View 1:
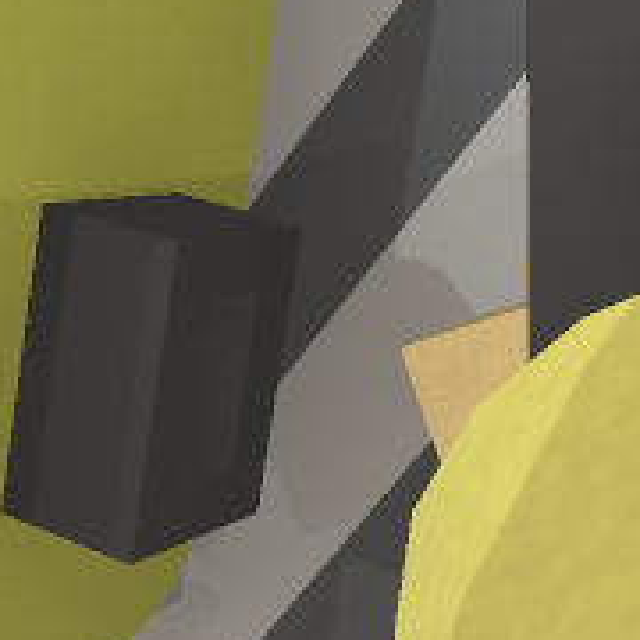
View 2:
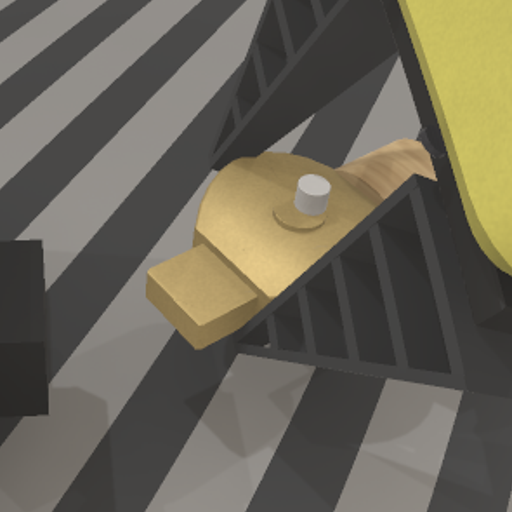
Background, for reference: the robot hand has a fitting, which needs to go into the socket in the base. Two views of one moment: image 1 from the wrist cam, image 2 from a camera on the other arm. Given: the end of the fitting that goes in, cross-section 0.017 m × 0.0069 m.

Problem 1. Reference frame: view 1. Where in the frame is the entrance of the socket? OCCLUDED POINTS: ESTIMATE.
(220, 387)

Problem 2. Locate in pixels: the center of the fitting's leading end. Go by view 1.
(454, 434)

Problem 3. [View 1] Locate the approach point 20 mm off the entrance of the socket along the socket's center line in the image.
(412, 451)

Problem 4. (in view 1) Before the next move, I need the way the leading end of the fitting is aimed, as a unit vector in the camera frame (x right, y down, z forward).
[-0.84, 0.31, 0.45]

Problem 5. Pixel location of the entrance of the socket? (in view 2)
(45, 325)

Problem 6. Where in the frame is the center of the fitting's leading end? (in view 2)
(171, 310)

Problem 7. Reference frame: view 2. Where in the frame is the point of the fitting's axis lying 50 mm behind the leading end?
(357, 216)

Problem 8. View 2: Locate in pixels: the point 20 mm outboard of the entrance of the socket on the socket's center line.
(153, 320)

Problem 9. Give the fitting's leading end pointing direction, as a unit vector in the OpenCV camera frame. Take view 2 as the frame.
[-0.85, 0.38, -0.37]

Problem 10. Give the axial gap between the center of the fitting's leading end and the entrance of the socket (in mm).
23.6 mm

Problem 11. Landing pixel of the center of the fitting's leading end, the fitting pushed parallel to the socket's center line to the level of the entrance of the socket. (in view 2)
(45, 316)

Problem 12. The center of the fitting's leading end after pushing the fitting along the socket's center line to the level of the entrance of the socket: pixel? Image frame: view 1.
(225, 360)

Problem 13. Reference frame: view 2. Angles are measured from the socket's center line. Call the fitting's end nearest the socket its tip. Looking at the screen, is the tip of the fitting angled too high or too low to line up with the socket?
Too low

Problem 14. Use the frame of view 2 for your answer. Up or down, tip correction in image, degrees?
Up 21°

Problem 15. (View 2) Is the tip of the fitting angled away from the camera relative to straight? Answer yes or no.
no

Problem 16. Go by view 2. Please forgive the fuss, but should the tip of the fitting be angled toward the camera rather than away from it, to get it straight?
No

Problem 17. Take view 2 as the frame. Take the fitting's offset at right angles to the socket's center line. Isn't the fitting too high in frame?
Yes

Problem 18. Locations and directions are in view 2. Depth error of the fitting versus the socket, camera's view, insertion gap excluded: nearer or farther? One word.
farther

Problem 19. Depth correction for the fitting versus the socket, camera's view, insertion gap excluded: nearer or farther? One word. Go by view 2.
nearer

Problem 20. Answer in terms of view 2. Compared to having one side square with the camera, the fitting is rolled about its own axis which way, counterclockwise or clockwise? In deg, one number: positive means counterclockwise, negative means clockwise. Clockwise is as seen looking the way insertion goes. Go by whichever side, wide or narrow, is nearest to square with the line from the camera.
-35

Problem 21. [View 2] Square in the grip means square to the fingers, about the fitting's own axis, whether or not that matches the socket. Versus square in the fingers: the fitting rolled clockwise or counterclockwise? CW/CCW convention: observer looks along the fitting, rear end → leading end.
Clockwise

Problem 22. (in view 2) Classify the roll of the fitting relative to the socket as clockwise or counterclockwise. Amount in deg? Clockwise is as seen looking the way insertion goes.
Counterclockwise, 6 degrees

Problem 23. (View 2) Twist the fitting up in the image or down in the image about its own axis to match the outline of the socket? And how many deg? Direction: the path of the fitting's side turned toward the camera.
Up, 6 degrees

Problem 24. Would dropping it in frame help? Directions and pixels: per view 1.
Yes

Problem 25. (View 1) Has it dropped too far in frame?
No
